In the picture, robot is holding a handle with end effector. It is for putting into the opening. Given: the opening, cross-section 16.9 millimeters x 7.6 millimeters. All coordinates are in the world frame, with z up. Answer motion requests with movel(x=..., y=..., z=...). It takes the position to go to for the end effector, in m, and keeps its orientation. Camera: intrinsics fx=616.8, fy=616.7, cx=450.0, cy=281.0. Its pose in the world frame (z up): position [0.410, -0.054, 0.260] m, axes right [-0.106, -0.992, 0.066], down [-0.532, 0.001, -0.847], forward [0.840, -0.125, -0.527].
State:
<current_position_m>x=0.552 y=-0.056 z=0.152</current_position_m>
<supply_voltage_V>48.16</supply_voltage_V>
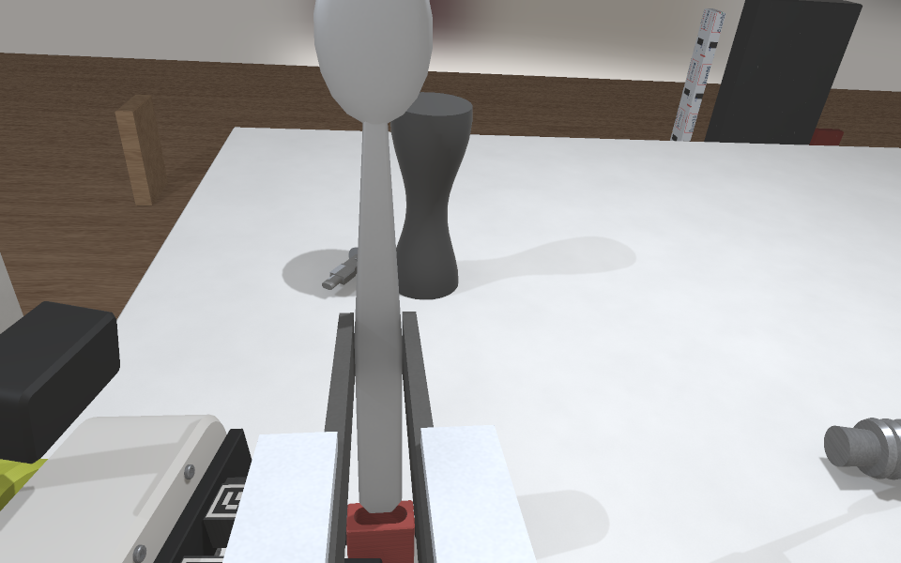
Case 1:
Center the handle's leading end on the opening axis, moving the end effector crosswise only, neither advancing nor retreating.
movel(x=0.551, y=-0.056, z=0.152)
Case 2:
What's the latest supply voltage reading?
48.16 V
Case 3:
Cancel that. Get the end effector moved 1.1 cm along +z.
movel(x=0.552, y=-0.056, z=0.163)
